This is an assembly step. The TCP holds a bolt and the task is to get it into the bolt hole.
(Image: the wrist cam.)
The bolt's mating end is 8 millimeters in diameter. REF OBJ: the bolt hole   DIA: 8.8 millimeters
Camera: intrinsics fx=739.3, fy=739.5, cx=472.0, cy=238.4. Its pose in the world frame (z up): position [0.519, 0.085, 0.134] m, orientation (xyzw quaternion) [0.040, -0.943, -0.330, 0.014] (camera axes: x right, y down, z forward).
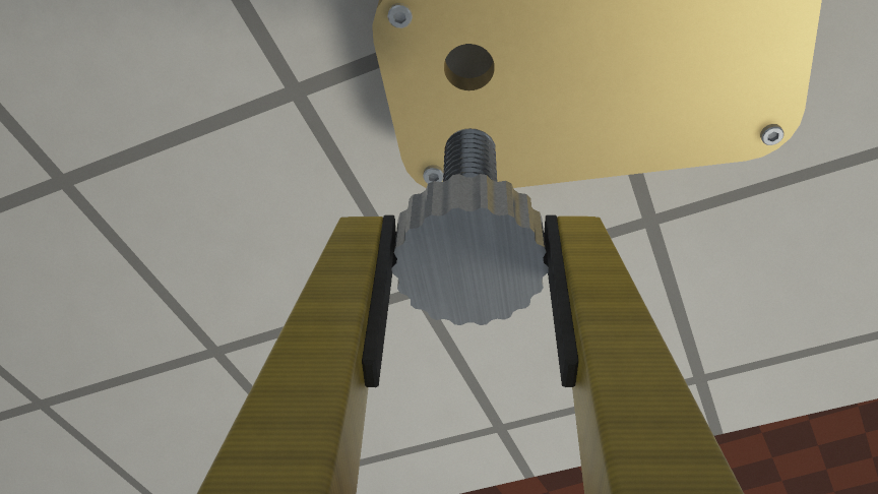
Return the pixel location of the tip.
(470, 149)

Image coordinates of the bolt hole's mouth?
(469, 67)

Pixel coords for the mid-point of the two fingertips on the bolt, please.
(470, 226)

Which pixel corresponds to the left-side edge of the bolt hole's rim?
(443, 67)

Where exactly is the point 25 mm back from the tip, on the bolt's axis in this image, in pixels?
(470, 254)

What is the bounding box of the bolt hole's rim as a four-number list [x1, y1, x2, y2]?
[443, 43, 494, 90]

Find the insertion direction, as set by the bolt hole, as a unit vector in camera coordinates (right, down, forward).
[0.00, -0.62, 0.78]

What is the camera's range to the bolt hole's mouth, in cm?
13.2 cm

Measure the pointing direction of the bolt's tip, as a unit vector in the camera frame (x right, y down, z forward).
[0.00, -0.62, 0.78]

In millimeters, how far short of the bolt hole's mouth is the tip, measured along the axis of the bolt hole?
22.6 mm

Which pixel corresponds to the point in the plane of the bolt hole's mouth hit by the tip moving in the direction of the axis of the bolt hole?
(470, 81)

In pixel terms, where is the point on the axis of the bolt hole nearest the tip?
(468, 134)

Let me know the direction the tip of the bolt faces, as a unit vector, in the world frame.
[0.00, 0.00, -1.00]

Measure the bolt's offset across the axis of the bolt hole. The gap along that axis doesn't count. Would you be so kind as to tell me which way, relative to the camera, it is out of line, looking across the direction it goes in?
Away from the camera

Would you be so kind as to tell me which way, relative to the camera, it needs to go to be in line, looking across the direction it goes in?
Toward the camera

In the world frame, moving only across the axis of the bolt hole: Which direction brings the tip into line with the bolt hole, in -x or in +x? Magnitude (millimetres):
+x, 0.4 mm

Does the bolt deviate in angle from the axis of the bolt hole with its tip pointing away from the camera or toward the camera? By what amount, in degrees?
0°

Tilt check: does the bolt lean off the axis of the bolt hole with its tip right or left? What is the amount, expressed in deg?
0°

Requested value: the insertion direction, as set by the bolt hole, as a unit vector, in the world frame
[0.00, 0.00, -1.00]

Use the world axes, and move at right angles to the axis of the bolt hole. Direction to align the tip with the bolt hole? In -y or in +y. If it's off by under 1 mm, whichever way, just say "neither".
-y

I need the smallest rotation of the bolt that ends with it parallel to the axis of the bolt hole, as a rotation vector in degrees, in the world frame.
[0, 0, 0]
